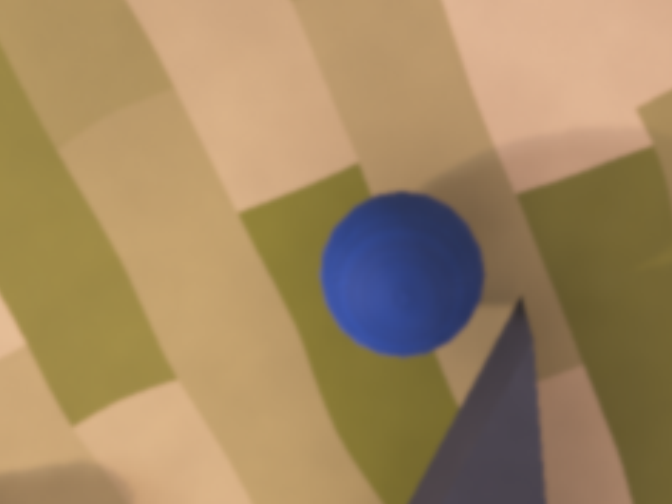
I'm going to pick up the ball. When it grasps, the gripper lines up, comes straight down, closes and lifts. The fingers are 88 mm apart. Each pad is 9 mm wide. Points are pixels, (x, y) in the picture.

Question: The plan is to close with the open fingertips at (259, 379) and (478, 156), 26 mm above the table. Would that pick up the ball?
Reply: Yes
